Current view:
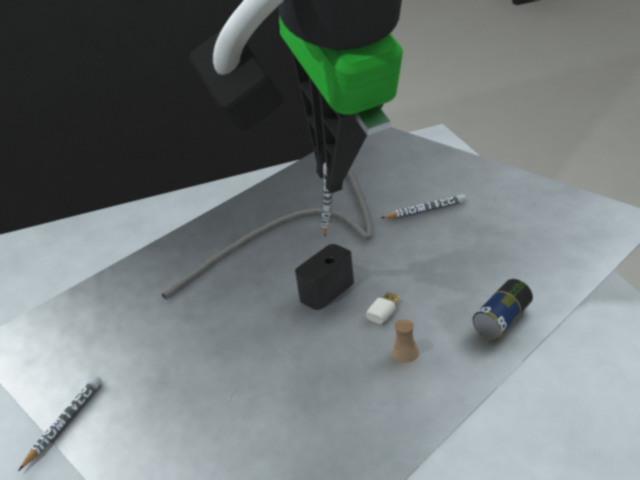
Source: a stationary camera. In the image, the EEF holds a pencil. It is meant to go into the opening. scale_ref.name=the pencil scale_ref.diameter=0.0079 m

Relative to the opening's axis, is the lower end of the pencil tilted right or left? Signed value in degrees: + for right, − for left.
-6
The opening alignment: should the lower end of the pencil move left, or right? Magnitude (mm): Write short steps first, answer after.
Lower end at [324, 236], opening at [329, 260]
Gap along the axis ≈ 25.3 mm
Pushed straight in, it lands at [327, 260]
Its miss has a component of 1.5 px left
Scale that way ≈ 1.16 px/mm
Offset = 1.5 / 1.16 = 1.3 mm
=> right, 1.3 mm
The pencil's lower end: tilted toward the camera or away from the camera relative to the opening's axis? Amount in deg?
away, 21 degrees
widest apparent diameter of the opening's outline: 10 px
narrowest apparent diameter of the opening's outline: 6 px
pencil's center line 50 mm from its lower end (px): [327, 199]
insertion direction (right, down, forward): [0.10, 0.81, 0.57]
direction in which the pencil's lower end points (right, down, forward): [-0.03, 0.57, 0.82]
